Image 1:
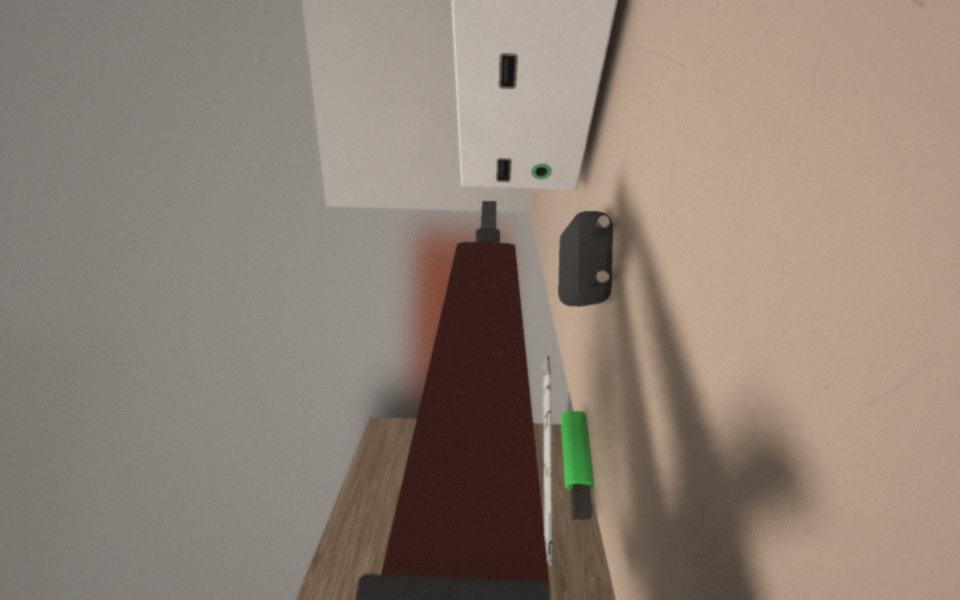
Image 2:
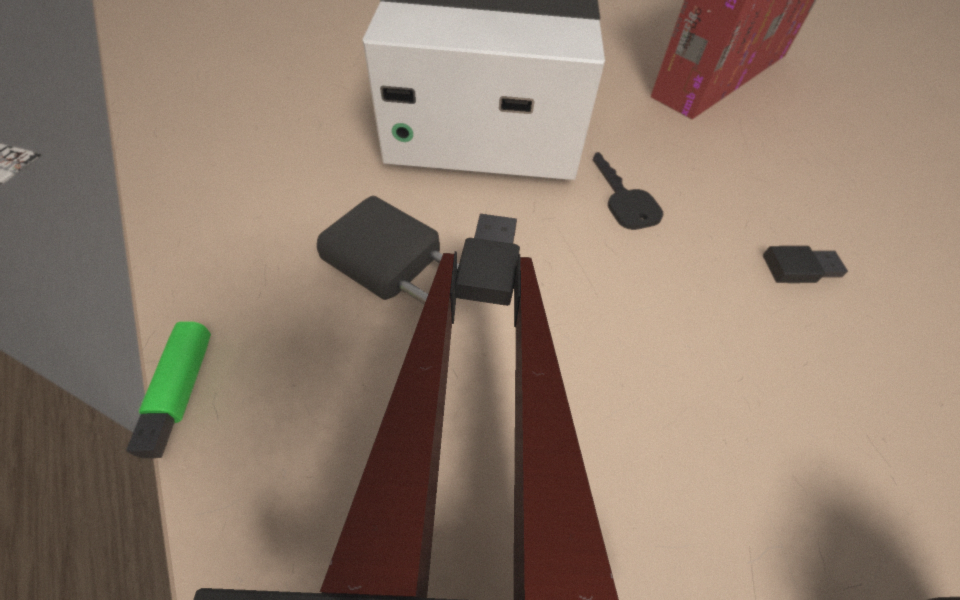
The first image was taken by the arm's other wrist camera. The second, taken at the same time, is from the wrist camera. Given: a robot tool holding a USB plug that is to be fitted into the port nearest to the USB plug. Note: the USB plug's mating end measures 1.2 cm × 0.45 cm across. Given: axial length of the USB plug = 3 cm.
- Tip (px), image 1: (489, 213)
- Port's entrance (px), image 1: (508, 71)
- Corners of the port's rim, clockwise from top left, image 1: (501, 55), (515, 55), (513, 86), (500, 86)
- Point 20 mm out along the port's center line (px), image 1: (507, 101)
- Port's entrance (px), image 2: (516, 105)
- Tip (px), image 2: (498, 220)
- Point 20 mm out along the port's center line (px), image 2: (514, 133)
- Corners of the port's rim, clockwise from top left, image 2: (501, 98), (532, 100), (530, 112), (500, 109)
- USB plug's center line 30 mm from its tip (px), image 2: (482, 294)
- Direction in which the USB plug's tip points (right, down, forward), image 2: [0.16, -0.80, 0.58]
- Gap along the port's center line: 0.0734 m
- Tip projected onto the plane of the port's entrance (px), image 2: (509, 93)
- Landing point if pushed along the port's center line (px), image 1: (495, 79)
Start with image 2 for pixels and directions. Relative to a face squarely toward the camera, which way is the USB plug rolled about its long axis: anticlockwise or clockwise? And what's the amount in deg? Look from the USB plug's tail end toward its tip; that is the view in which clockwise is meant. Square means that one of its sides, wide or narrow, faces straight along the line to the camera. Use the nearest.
Anticlockwise, 5 deg
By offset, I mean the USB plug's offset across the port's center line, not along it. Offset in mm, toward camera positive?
4.9 mm
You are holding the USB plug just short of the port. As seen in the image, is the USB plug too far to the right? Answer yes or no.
No
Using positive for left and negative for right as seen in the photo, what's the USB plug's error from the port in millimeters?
+3.4 mm
